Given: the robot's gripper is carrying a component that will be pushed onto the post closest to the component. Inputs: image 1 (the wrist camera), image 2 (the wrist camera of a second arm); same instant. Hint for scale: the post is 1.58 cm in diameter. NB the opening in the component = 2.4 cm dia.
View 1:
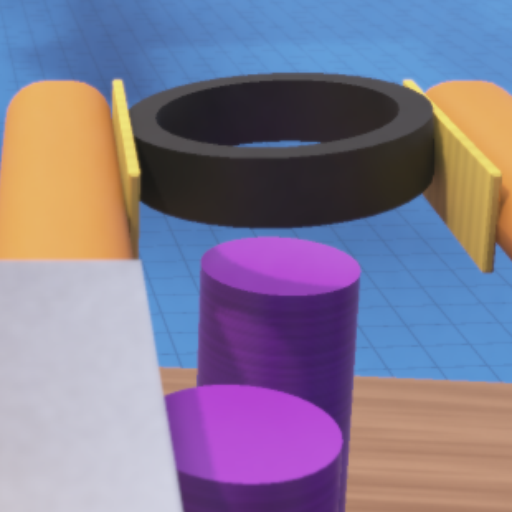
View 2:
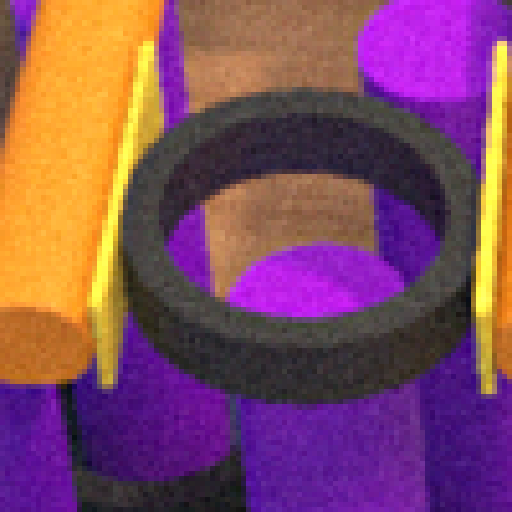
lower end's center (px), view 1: (278, 176)
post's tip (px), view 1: (279, 264)
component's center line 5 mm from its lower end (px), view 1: (276, 129)
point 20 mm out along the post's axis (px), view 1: (289, 70)
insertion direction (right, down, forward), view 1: [0.00, 0.96, 0.28]
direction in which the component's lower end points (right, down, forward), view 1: [0.08, 0.96, 0.28]
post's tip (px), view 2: (317, 308)
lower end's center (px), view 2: (303, 272)
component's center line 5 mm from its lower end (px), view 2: (303, 228)
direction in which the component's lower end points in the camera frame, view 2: [0.02, 0.85, 0.53]
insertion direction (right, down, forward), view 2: [0.10, 0.85, 0.51]
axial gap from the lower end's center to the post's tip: 8.0 mm
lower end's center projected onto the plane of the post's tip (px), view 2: (311, 342)
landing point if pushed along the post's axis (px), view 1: (274, 250)

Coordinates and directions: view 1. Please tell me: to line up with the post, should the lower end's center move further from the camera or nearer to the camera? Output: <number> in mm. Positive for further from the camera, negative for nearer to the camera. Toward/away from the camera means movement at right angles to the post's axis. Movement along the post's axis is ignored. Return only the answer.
-3.9

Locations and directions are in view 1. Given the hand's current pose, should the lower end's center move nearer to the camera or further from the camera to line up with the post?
nearer

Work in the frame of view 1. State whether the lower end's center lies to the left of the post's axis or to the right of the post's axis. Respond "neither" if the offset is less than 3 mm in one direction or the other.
neither

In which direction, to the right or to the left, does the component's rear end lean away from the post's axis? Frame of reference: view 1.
left

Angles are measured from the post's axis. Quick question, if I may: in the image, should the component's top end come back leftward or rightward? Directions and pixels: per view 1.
It should come back 4.5° rightward.
